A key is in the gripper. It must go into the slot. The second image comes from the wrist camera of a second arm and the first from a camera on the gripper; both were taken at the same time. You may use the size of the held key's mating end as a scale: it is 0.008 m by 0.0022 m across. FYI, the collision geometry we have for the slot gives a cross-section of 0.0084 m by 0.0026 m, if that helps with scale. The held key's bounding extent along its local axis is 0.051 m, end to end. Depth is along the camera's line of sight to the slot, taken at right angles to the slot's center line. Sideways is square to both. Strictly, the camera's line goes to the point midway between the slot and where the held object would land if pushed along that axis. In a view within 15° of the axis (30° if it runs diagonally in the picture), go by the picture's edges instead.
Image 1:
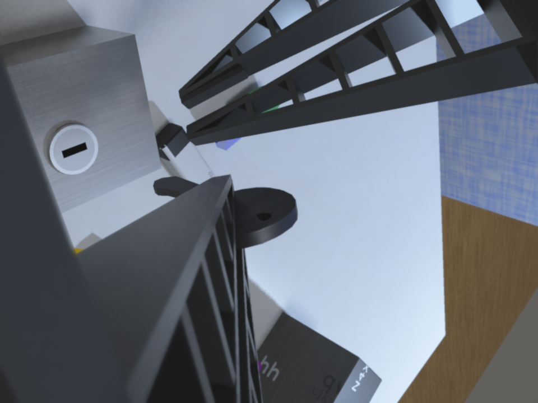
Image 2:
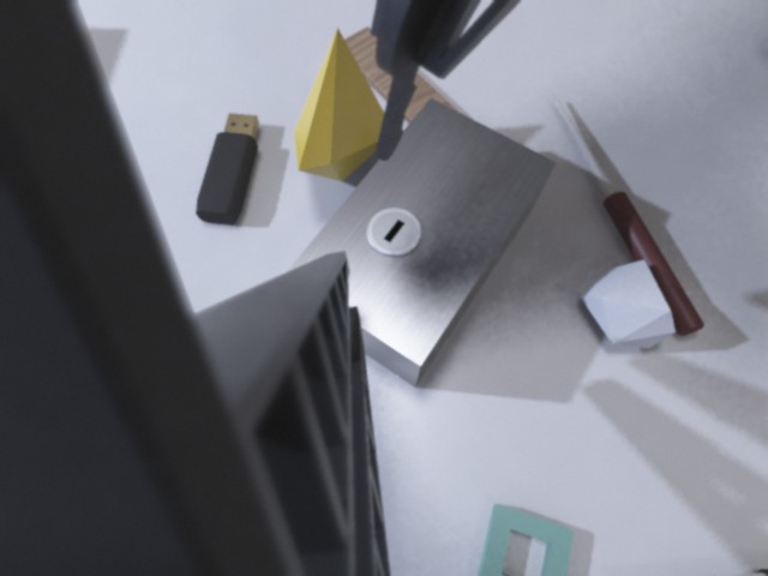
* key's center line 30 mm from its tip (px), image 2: (413, 51)
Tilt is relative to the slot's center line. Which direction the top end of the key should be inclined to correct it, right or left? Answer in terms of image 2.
It should be inclined to the left.
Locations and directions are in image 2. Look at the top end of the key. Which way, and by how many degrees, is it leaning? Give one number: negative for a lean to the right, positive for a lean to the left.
-10°
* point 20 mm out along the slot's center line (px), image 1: (107, 166)
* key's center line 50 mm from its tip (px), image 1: (274, 228)
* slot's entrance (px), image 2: (394, 231)
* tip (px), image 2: (386, 155)
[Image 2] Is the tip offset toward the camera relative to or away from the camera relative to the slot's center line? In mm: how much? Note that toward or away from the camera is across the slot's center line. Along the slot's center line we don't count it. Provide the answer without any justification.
toward, 2.8 mm
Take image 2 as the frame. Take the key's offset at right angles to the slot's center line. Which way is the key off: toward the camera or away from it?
Toward the camera, 2.8 mm.
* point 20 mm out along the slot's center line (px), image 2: (395, 195)
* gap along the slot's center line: 41.5 mm
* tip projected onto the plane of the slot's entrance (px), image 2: (386, 239)
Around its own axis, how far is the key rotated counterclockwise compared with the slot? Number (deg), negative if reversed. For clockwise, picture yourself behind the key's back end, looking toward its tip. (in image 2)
0
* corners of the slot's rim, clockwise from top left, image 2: (398, 219), (405, 223), (390, 243), (383, 238)
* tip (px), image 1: (159, 182)
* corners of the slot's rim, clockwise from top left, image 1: (61, 151), (85, 141), (87, 149), (63, 158)
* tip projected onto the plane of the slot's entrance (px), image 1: (85, 147)
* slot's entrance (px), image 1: (74, 150)
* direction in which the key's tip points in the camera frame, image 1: [-0.63, -0.21, 0.74]
